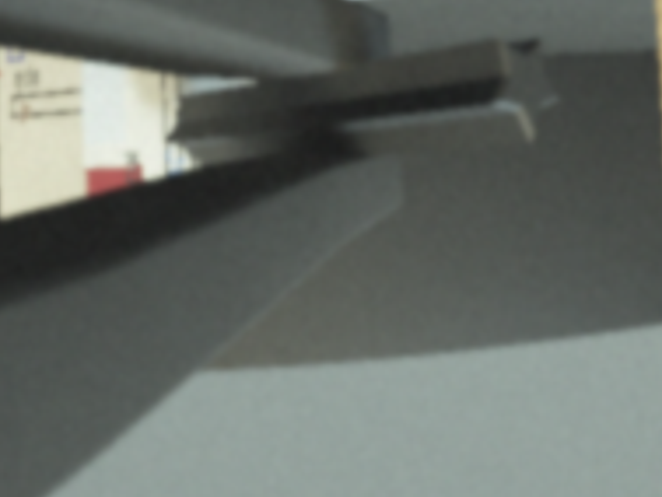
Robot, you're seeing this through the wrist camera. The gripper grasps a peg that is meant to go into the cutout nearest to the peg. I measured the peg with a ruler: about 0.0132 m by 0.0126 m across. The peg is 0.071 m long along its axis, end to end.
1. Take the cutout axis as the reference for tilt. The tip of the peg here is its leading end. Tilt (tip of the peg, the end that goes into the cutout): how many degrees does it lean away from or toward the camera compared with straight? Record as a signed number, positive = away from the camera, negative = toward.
8°

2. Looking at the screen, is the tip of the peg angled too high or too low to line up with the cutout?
Too low

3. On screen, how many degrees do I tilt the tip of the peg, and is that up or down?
2°, up
